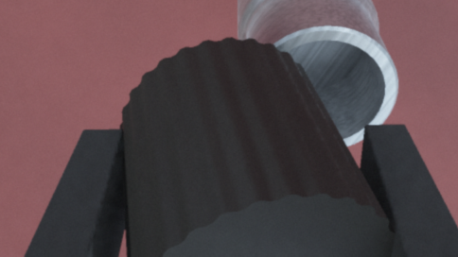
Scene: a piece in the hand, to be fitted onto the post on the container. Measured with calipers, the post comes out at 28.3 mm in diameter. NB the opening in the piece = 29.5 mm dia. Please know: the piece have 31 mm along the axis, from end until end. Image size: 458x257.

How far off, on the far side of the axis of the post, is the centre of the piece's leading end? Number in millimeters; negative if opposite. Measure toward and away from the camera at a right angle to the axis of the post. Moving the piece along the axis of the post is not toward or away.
-3
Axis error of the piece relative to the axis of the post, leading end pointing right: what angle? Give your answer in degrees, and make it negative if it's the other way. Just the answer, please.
-12
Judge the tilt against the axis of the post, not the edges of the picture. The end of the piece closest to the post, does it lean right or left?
It leans left.
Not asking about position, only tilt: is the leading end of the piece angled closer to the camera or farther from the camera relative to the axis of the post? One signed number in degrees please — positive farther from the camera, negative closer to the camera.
-6
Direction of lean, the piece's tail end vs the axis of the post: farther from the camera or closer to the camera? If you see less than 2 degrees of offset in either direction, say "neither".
Farther
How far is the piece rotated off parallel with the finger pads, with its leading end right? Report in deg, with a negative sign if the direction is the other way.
-13
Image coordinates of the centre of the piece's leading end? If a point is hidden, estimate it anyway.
(220, 119)
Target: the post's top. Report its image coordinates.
(323, 94)
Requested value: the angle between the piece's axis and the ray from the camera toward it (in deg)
44
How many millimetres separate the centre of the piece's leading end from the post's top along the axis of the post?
8 mm
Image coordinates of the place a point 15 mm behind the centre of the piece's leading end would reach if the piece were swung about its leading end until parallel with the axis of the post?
(217, 184)
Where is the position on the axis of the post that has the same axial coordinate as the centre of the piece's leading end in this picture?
(330, 121)
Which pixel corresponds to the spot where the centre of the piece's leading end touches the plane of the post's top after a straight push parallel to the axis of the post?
(221, 91)
